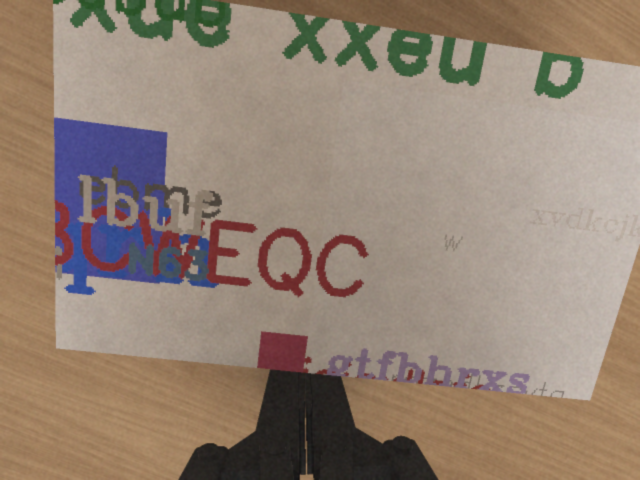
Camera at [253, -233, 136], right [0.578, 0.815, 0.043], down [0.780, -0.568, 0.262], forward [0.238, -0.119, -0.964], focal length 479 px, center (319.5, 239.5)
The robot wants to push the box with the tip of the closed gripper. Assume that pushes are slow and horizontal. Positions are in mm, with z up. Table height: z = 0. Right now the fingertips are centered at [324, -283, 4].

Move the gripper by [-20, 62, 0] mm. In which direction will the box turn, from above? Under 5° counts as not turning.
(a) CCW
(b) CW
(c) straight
a

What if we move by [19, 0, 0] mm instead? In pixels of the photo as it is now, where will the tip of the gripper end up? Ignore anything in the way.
[340, 439]

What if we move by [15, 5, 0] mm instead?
[344, 422]

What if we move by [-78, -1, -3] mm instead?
[138, 199]

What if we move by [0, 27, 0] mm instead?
[375, 351]

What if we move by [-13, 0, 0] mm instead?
[279, 366]
